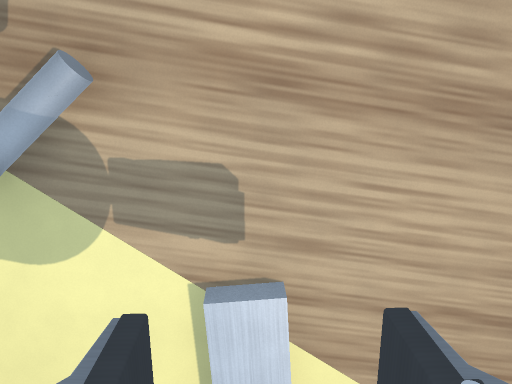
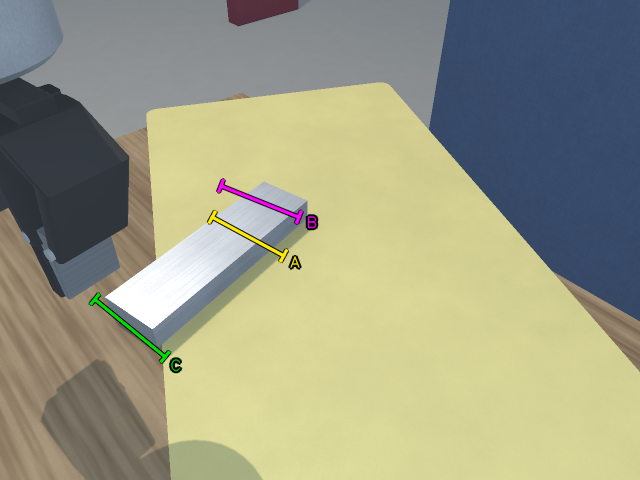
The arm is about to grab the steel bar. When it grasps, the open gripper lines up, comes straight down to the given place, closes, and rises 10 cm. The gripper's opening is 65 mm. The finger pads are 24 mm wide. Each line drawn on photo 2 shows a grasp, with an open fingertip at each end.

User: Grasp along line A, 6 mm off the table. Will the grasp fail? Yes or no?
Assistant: No
